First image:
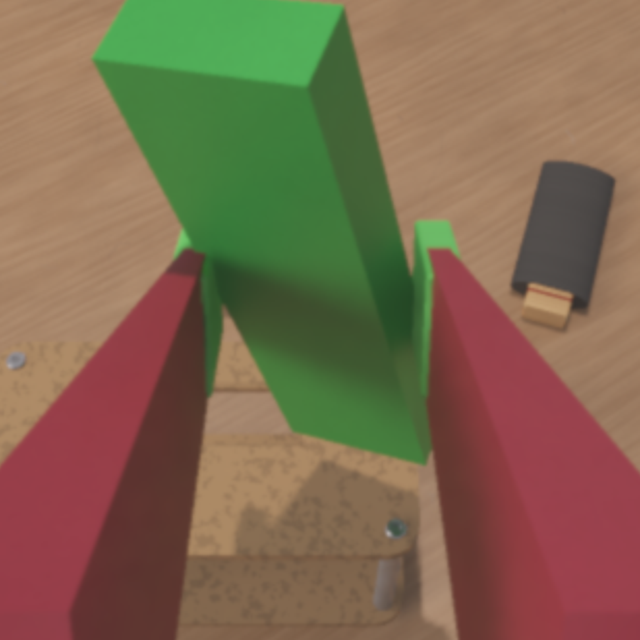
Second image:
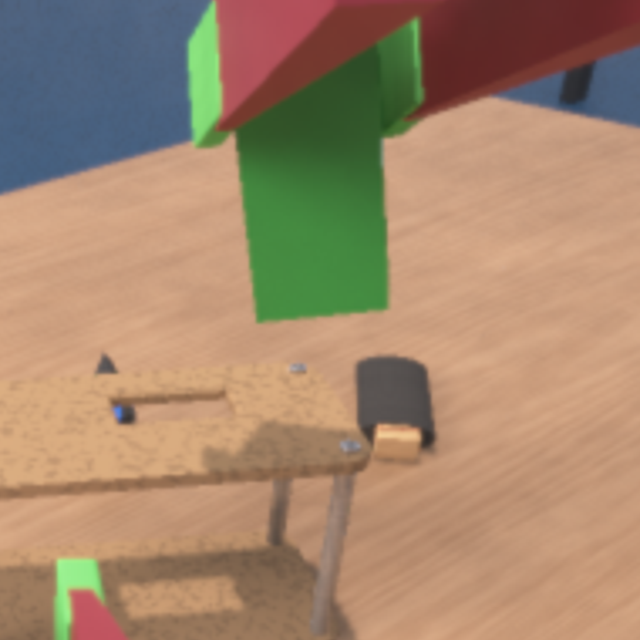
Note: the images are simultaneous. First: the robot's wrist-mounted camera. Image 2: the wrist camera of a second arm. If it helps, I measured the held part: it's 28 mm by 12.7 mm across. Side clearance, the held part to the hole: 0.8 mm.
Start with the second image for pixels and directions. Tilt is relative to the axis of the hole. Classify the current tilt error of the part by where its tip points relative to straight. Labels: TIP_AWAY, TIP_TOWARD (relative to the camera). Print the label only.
TIP_AWAY

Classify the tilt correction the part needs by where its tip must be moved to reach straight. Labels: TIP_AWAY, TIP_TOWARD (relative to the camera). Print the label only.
TIP_TOWARD

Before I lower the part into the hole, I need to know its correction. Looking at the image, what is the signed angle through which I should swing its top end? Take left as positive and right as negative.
-11°

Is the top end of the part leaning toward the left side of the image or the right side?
Left side

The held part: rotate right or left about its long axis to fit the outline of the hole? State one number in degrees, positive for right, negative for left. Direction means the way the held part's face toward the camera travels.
20

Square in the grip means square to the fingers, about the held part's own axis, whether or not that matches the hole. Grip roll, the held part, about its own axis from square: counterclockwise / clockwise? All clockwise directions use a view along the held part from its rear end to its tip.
clockwise

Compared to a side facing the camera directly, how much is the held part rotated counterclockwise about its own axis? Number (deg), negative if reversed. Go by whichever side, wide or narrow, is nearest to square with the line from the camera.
-4

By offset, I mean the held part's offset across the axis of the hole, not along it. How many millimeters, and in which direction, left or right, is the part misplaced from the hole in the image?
31.7 mm, right

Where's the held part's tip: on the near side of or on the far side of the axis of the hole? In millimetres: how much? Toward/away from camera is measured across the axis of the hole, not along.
near side, 7.2 mm

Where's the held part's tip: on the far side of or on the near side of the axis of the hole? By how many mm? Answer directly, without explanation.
near side, 7.2 mm
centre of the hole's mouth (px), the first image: (238, 413)
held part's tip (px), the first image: (367, 419)
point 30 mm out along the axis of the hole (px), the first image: (229, 351)
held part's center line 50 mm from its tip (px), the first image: (315, 287)
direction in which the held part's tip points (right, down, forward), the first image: [0.20, 0.56, 0.80]
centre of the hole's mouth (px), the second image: (174, 404)
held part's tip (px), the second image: (322, 303)
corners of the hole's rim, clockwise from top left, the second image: (110, 395), (225, 387), (240, 414), (120, 422)
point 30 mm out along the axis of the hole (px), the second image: (181, 289)
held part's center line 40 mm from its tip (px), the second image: (308, 123)
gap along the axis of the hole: 31.5 mm
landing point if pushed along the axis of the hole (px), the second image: (305, 428)
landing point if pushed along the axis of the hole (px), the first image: (362, 480)

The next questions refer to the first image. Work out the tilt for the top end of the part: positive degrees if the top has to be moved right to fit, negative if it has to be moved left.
+12°
